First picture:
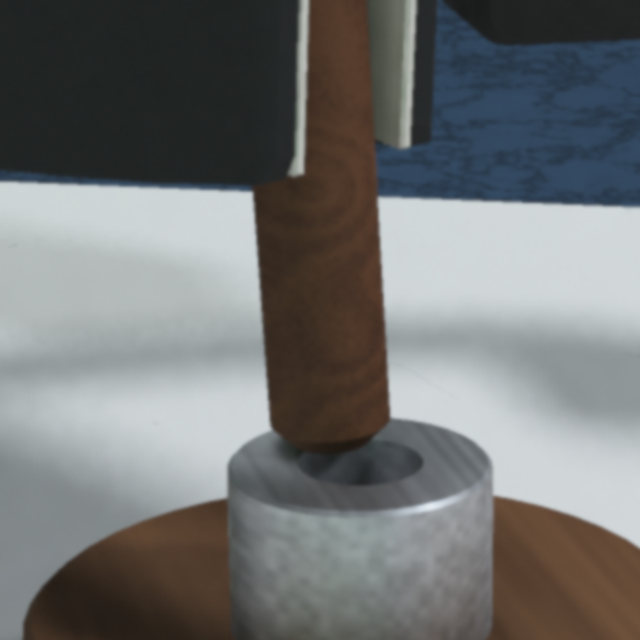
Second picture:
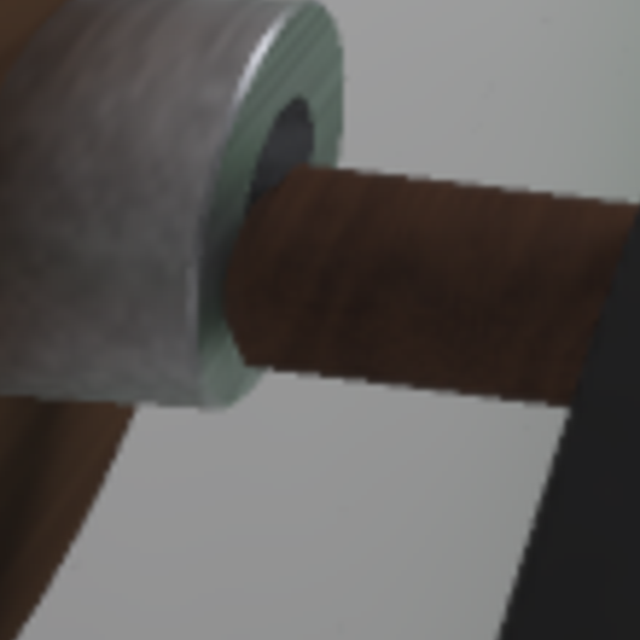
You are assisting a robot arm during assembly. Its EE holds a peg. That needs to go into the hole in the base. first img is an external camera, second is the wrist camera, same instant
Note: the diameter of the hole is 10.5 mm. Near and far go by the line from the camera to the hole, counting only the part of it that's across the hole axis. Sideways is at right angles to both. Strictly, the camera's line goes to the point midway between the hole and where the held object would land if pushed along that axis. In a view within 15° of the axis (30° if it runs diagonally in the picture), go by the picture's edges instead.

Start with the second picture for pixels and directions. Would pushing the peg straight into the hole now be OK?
Not yet. Swing the peg's rear end 2.6° up in the image, pivoting on its tip. Move the peg 0.0036 m up in the image and 0.0034 m away from the camera. Then guide it straight in.
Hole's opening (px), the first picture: (360,462)
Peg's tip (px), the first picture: (331,439)
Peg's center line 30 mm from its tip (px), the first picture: (308,93)
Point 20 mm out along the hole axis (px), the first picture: (358,230)
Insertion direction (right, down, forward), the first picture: [-0.02, 0.93, 0.37]
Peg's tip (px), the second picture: (249,258)
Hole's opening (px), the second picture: (279,190)
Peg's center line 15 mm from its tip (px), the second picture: (493,288)
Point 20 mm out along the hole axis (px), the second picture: (590,210)
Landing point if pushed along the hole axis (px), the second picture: (244,258)
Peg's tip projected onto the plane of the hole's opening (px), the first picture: (331,443)
